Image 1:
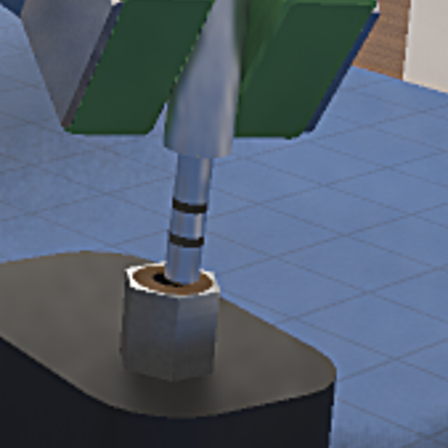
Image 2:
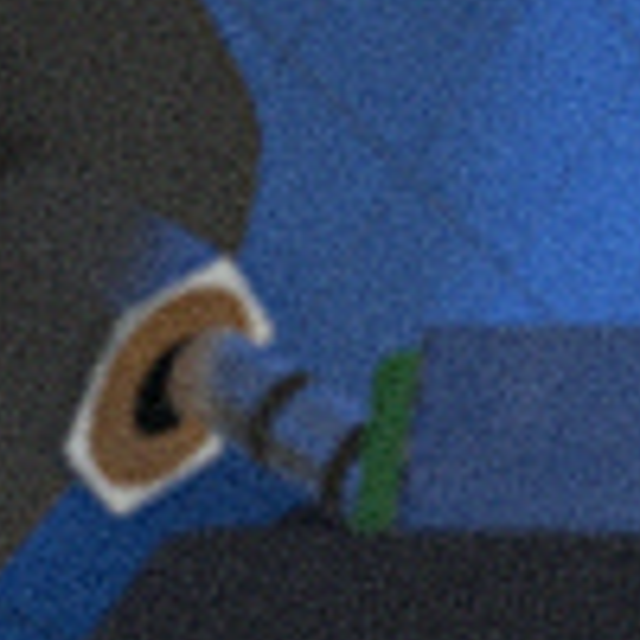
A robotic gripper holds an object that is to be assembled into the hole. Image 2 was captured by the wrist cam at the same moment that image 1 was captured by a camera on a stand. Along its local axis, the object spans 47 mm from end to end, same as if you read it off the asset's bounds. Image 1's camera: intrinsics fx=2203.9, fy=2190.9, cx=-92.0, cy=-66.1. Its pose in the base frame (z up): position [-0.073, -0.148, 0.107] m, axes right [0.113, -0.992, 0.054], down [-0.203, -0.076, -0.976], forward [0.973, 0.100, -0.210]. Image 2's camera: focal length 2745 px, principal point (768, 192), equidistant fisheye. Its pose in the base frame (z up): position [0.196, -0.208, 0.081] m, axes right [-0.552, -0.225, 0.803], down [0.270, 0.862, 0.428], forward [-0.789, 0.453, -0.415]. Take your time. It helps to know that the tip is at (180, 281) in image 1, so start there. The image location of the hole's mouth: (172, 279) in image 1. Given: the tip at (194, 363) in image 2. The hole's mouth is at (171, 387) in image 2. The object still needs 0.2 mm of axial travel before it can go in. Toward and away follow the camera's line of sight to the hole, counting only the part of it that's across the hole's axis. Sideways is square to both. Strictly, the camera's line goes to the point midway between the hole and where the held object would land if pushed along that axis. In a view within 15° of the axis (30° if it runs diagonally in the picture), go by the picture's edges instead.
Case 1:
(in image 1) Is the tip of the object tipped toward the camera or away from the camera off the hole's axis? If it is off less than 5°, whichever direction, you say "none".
none
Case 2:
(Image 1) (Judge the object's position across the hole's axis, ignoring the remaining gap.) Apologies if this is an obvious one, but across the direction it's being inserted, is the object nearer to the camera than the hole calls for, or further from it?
nearer
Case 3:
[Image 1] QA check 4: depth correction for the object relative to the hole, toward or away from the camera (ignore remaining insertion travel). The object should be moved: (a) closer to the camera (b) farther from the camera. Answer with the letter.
b
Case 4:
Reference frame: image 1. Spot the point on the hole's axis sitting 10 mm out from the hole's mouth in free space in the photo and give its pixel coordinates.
(180, 184)
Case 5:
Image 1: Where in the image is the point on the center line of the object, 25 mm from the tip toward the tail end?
(210, 39)
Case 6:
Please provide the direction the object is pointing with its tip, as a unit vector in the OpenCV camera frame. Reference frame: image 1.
[-0.09, 0.98, 0.20]
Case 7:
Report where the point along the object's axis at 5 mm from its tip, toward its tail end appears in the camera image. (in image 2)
(298, 428)
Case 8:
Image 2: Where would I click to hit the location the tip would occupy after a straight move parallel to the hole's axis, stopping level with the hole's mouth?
(190, 361)
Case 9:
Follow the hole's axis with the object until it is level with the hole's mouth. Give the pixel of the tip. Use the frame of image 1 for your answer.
(180, 283)
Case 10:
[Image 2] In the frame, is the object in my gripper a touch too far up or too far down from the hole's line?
up
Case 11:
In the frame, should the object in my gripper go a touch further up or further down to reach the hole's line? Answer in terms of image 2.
down
